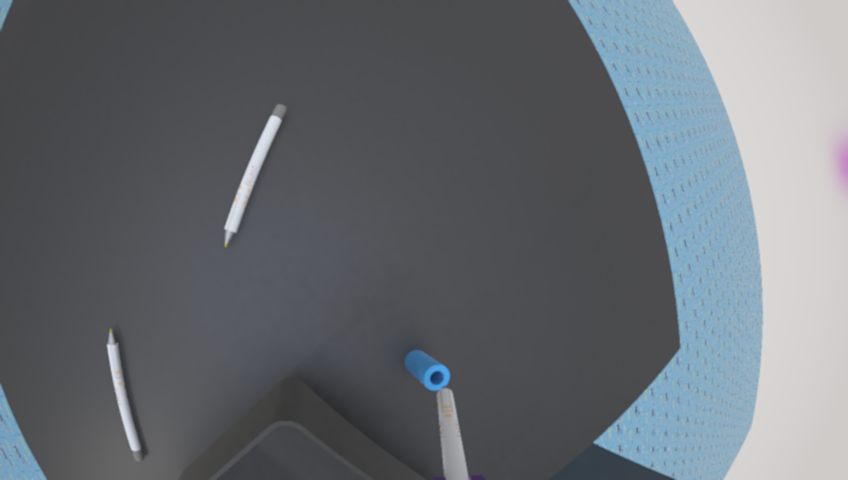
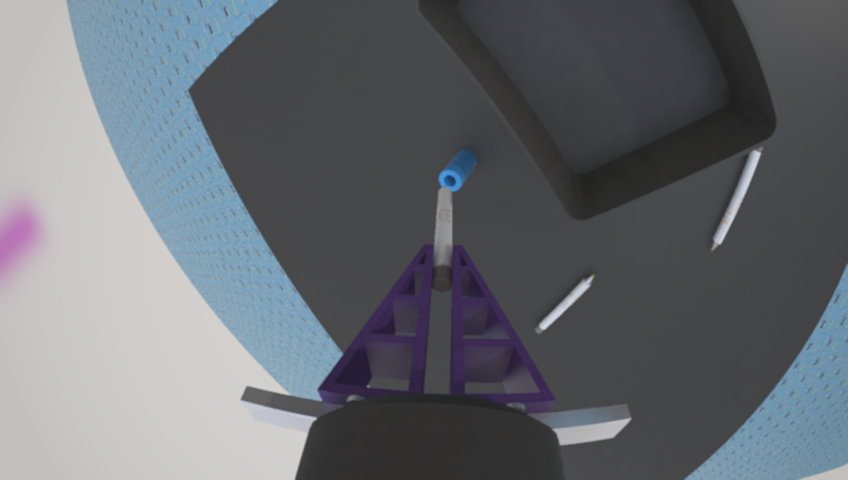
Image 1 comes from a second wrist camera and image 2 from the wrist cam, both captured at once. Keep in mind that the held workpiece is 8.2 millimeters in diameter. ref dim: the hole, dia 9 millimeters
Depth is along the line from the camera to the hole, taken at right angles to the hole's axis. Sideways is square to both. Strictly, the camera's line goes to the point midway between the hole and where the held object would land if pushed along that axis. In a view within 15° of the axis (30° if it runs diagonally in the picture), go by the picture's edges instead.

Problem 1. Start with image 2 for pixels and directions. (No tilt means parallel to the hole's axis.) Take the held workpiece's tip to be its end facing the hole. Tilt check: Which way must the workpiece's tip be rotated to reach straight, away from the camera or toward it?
The tip must be rotated 16.1° toward the camera.

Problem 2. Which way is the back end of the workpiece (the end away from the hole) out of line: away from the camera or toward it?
Toward it

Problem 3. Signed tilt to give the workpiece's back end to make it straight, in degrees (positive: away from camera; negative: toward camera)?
+16.1°

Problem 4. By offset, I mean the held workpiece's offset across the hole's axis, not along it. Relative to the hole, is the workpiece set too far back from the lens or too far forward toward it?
Too far forward toward the lens, 2 mm.

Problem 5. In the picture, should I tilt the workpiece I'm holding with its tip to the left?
No

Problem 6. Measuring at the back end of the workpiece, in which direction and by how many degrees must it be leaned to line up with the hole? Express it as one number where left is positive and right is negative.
+13.2°

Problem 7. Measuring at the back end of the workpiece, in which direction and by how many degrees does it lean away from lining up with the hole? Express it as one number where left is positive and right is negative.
-13.2°
